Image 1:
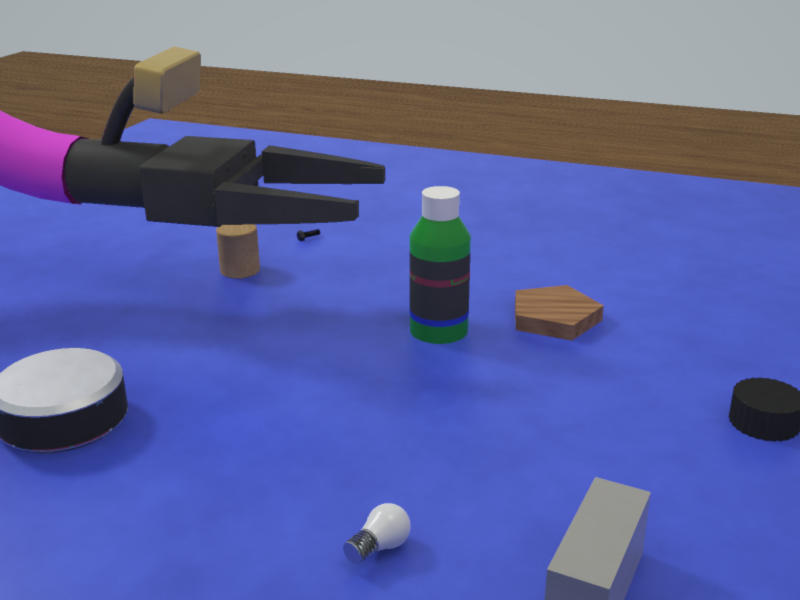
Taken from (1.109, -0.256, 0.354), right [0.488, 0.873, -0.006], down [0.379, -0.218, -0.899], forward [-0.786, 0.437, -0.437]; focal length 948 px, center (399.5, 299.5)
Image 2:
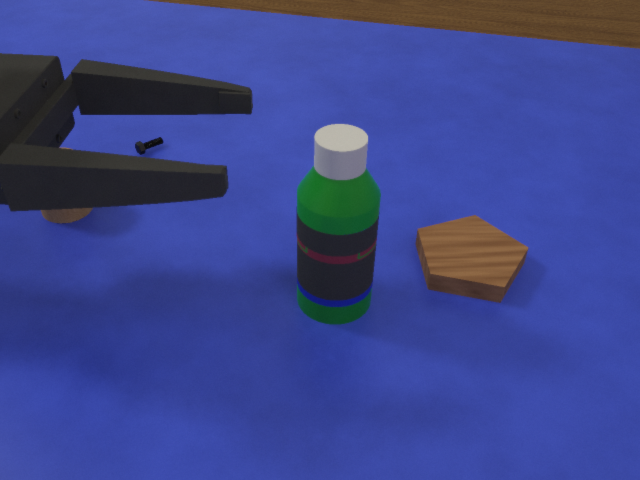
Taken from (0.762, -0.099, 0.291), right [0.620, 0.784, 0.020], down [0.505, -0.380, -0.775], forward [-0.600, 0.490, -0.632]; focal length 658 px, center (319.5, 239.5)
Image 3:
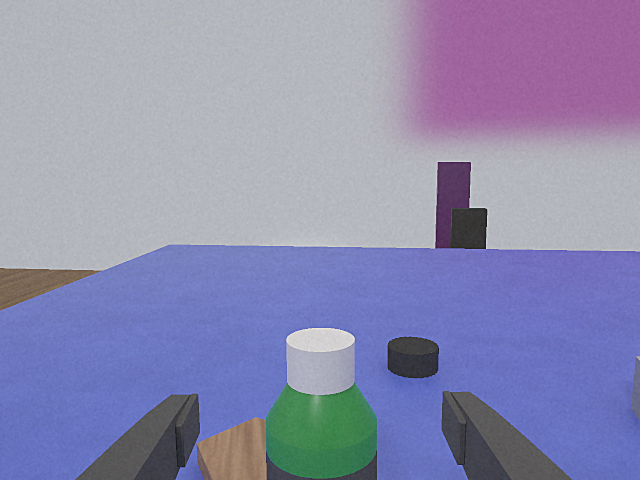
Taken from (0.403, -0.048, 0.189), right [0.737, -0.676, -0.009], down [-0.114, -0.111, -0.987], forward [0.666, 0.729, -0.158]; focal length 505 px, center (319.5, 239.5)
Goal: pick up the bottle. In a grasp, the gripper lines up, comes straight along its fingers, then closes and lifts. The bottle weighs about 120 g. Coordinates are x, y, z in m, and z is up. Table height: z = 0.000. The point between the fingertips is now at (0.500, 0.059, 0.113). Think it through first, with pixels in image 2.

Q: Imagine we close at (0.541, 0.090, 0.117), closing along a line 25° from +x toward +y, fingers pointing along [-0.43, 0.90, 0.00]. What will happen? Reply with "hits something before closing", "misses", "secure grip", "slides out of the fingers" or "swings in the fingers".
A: Open fingertips: (271, 127) and (402, 163)
Their height above the table: 0.117 m
Way in: clear.
The fingers overlap it by 0.004 m from their tips.
They meet a corner or a slope.
That's too steep for friction to hold.
Answer: slides out of the fingers
